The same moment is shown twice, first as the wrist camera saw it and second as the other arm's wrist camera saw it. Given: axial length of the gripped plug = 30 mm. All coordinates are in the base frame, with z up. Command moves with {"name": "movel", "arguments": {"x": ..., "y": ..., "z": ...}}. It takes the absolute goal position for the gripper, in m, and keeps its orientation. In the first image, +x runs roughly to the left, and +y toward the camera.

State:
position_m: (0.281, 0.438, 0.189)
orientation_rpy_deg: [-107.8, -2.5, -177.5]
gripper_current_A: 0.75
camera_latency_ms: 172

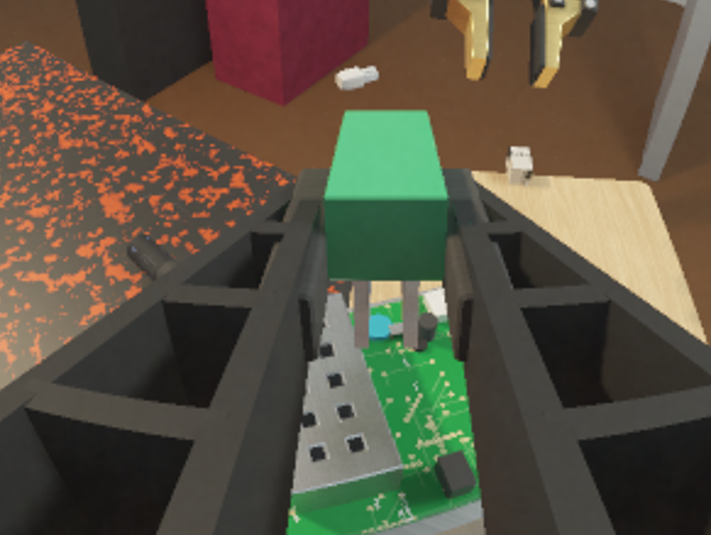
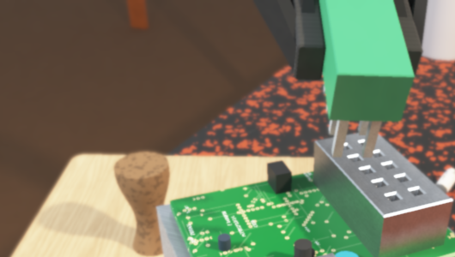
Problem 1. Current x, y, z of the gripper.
(0.281, 0.438, 0.189)
